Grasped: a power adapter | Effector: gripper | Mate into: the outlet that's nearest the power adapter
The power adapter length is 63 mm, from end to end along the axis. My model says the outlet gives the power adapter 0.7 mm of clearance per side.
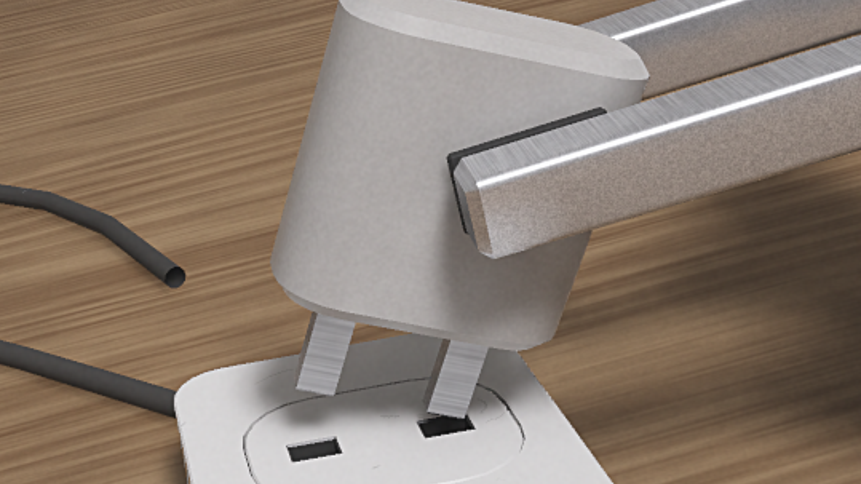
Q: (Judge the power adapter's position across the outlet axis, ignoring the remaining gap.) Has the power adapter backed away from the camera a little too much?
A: Yes

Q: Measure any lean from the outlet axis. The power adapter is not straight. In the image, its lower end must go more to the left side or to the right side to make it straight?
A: right

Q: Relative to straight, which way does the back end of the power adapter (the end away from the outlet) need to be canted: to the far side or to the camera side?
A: Camera side

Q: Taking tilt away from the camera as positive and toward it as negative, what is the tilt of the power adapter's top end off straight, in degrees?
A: +3°

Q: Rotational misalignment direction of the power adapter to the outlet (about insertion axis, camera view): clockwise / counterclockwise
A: clockwise

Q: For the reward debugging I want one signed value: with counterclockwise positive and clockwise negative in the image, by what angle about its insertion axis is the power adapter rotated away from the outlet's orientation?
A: -4°
